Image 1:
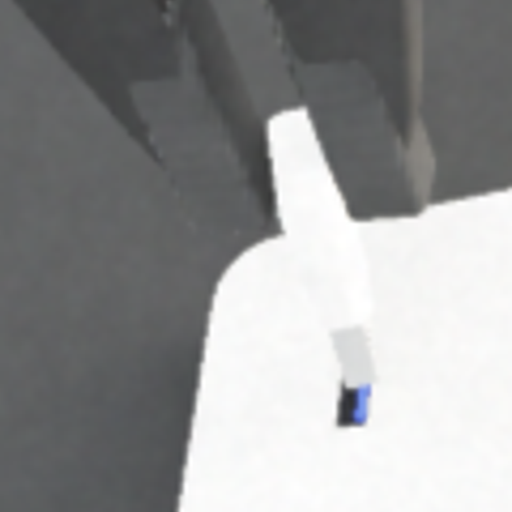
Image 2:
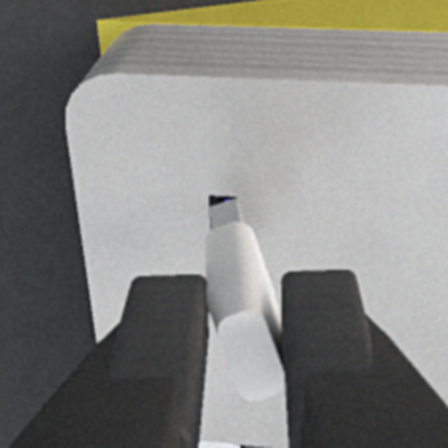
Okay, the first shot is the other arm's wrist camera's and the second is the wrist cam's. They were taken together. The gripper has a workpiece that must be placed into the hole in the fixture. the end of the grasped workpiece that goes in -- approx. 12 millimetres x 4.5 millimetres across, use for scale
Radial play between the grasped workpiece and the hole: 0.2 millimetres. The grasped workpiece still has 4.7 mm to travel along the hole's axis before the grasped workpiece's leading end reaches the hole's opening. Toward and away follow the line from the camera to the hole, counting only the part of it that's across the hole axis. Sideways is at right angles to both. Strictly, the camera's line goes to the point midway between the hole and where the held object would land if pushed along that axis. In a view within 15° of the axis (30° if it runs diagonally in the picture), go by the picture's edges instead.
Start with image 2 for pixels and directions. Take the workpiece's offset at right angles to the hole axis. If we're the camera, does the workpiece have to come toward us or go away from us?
away from us

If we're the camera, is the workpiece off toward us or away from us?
toward us

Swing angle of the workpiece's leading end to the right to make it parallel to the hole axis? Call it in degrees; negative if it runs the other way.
10

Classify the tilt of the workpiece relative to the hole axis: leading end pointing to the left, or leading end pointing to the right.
left

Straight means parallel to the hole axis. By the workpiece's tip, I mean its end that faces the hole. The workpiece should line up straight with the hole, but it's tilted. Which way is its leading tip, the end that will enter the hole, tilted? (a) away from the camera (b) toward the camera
a

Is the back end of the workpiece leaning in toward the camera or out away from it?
toward

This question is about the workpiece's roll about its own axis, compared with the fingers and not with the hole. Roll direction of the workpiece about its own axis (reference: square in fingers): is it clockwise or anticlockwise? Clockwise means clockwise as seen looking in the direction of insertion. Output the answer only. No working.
anticlockwise

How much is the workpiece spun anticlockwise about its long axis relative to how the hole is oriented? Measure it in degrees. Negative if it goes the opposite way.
16

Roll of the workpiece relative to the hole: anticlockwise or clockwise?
anticlockwise
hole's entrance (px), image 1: (355, 386)
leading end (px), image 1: (358, 354)
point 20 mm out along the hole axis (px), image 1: (280, 310)
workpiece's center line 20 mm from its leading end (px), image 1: (325, 242)
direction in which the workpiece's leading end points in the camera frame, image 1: [0.11, 0.66, 0.74]
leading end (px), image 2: (234, 236)
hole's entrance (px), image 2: (224, 227)
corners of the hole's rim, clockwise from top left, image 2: (207, 194), (237, 196), (240, 259), (212, 257)
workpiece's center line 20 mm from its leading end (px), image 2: (243, 294)
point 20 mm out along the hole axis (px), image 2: (197, 308)
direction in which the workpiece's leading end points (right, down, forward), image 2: [-0.11, -0.22, 0.97]
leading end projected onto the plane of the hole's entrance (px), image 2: (239, 218)
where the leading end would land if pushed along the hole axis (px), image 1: (374, 371)
